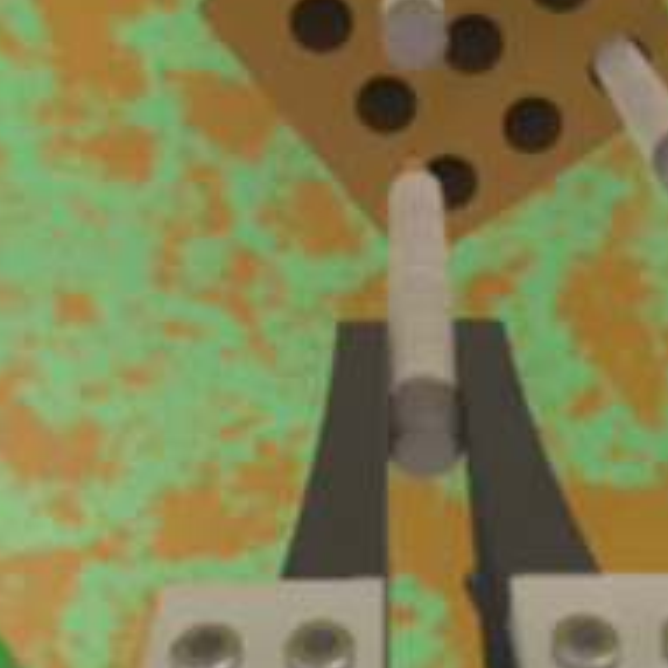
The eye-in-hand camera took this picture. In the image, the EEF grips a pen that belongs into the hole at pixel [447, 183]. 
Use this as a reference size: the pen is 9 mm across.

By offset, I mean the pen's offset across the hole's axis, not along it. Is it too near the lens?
Yes

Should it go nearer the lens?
No

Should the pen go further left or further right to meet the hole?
right

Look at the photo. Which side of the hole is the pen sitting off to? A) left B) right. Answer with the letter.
A

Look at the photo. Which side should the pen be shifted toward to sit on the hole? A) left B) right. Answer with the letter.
B
